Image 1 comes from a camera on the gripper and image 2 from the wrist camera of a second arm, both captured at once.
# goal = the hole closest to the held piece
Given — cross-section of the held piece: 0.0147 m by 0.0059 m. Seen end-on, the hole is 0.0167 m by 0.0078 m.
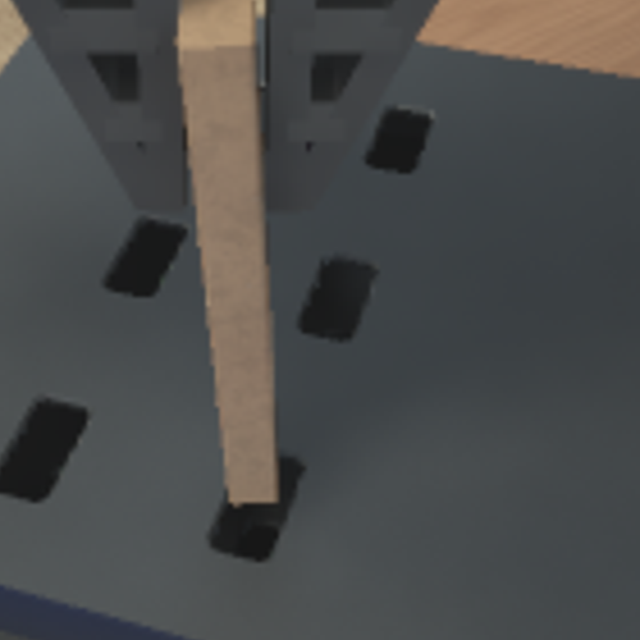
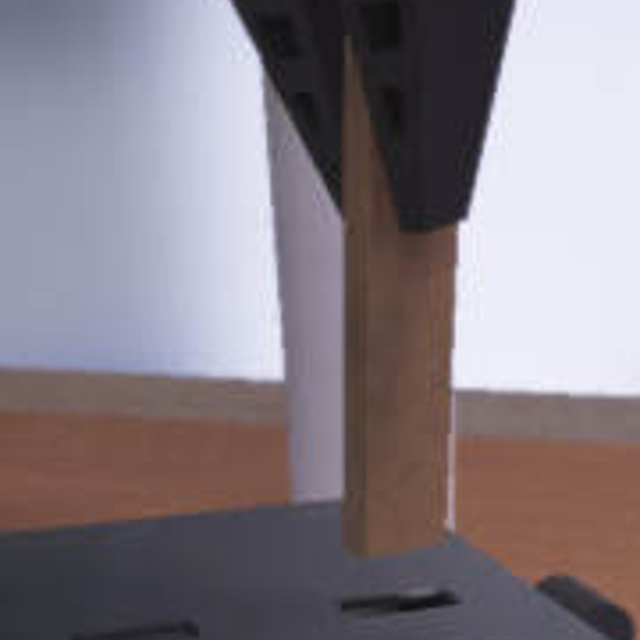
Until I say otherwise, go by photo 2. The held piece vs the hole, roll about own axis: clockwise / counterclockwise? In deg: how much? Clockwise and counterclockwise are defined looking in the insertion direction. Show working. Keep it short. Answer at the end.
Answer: Across its bottom, its midline runs from [352, 553] to [435, 537]
Matched to the hole, that would run from [344, 548] to [443, 541]
So it's rolled about 19° counterclockwise
Answer: Counterclockwise, 19°
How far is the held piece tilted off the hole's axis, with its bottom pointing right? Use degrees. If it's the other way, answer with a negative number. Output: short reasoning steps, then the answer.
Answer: Bottom at [394, 545]
30 mm back along its center line: [400, 315]
If it were straight, that would be at [388, 314]
The difference has a component of 11.3 px right
At about 7.65 px/mm, that's 11.3 / 7.65 = 1.5 mm
Its rear end leans asin(1.5 / 30) = 3° that way, so its bottom points left
Answer: -3
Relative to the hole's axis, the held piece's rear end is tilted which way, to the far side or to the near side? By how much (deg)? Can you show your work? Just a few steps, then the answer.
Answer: If it were straight, the held piece would be seen about 75° from end-on
It's seen about 74° from end-on
Its rear end leans 75 - 74 = 1° to the near side, so its bottom points to the far side
Answer: Near side, 1°
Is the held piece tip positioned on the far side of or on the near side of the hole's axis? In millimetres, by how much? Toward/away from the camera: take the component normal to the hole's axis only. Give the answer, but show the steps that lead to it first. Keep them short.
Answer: Photo 2: bottom at [394, 545], hole at [398, 602]
Photo 1: bottom at [252, 452], hole at [258, 501]
Let g be the gap along the axis, d the offset away from photo 2's camera, and s the offset to the right in photo 2
s ≈ -0.3 mm
In photo 2 it looks 7.9 mm out along the axis: 0.95 g + 0.3 d = 7.9
In photo 1 it looks -0.6 mm across the axis (right is positive): 0.81 d - 0.59 s = -0.6
Solving: g = 8.6 mm, d = -1.0 mm
Answer: Near side, 1.0 mm
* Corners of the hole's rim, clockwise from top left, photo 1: [249, 444], [306, 458], [268, 562], [207, 545]
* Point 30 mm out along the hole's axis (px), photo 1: [258, 332]
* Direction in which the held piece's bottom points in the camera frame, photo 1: [0.07, 0.59, 0.81]
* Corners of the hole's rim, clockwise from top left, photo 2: [335, 601], [442, 588], [461, 603], [351, 617]
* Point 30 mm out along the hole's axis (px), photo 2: [392, 383]
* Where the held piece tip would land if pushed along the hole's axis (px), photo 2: [396, 604]
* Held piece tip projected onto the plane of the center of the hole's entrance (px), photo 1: [253, 495]
